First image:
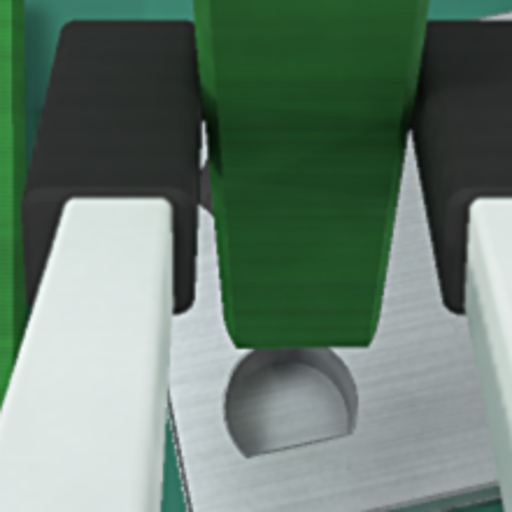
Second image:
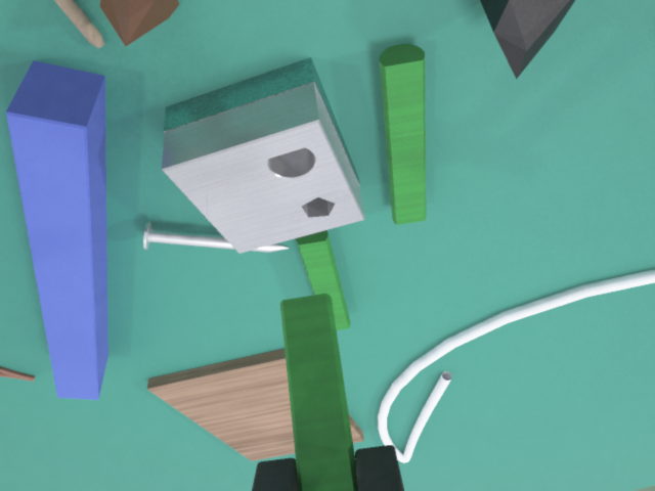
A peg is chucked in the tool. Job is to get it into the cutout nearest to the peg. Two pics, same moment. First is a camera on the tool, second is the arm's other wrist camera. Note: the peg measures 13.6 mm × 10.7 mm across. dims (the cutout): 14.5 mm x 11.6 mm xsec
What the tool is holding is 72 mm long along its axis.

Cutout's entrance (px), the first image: (290, 404)
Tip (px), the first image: (301, 303)
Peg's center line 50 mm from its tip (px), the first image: (309, 41)
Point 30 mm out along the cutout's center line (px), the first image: (298, 355)
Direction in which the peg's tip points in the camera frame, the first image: [0.02, 0.49, 0.87]
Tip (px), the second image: (305, 301)
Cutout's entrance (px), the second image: (292, 162)
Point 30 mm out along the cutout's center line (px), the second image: (299, 244)
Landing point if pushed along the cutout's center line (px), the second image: (293, 165)
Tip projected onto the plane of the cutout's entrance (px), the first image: (287, 391)
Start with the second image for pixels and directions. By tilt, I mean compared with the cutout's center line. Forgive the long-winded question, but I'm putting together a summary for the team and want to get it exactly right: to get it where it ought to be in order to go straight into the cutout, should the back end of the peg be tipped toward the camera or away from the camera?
Toward
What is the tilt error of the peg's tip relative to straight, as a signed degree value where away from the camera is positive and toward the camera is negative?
-6°
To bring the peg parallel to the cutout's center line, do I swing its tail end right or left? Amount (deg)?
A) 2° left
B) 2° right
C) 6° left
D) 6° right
A
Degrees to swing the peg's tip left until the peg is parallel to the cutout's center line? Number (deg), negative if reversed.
-2
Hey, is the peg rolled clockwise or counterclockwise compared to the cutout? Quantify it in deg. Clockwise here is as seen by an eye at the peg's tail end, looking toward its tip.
Clockwise, 12°
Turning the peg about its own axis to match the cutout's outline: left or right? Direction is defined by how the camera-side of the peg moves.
Left
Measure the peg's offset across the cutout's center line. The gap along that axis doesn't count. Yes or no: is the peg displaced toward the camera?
No
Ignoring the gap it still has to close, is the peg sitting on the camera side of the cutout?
No
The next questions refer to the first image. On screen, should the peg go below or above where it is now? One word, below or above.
below
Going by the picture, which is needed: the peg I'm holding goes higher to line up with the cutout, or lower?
lower
